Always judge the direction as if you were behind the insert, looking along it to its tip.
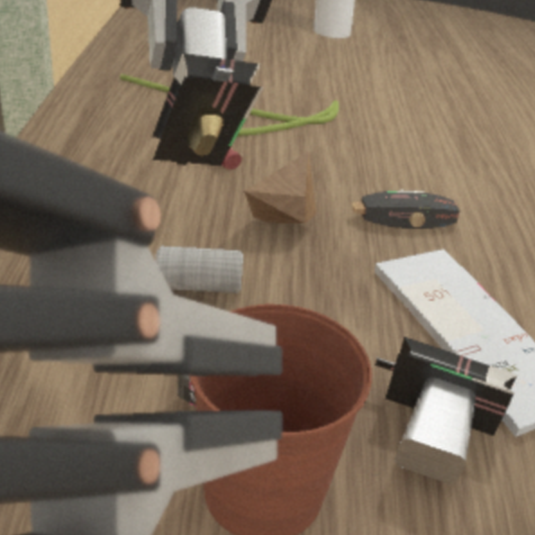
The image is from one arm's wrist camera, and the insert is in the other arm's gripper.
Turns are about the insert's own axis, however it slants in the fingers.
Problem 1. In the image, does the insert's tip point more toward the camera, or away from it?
Toward
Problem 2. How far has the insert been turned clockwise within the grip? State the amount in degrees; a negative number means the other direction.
-4
